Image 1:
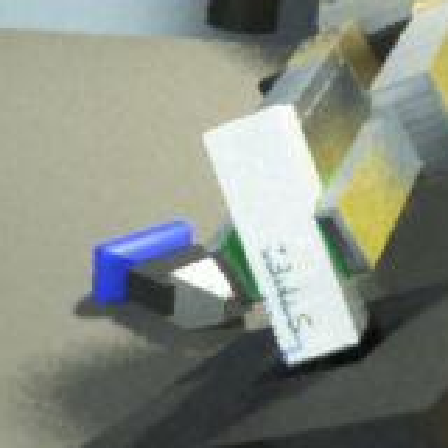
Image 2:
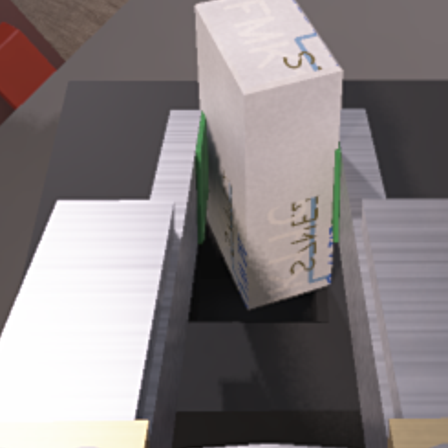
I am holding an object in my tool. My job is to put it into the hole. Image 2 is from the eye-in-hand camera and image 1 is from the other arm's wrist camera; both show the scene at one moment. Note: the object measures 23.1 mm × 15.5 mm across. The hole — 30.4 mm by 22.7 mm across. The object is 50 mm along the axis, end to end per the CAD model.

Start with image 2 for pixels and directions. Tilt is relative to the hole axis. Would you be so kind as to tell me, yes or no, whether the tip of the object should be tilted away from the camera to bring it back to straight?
No
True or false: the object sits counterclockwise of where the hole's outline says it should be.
True.
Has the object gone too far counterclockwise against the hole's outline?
Yes
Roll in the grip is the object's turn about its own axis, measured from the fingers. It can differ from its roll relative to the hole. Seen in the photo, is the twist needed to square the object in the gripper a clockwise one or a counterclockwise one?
It's a clockwise twist.
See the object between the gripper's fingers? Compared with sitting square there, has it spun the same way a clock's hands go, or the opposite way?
It has spun the opposite way to a clock's hands, by 21°.
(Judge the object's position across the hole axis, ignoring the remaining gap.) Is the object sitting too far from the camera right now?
No
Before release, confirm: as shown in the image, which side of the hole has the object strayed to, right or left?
Right
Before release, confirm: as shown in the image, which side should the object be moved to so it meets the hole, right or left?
Left
